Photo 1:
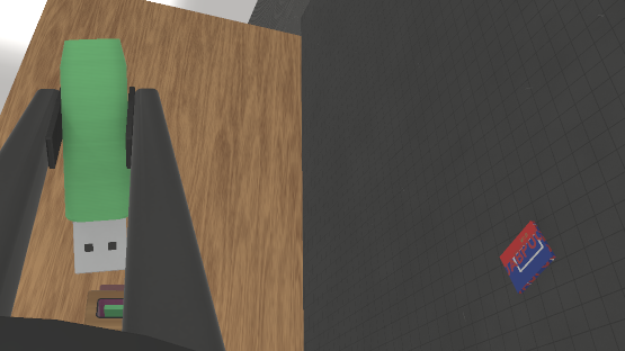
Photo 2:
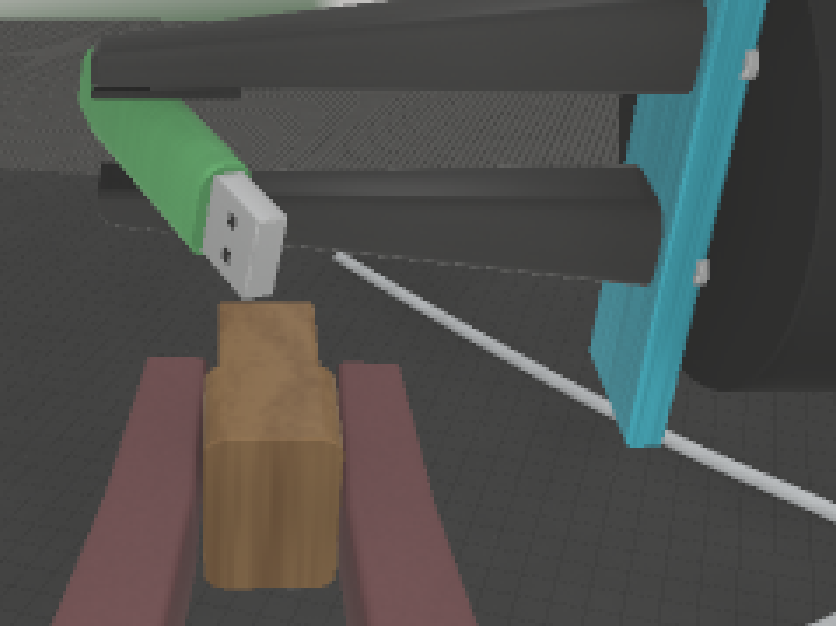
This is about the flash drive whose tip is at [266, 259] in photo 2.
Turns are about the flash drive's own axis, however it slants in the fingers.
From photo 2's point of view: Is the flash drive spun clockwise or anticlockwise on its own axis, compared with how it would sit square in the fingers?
Clockwise
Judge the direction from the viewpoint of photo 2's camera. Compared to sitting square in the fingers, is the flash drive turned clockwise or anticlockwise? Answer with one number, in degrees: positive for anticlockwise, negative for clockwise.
-9
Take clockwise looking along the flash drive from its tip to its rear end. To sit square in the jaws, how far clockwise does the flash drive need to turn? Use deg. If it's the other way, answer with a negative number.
-9
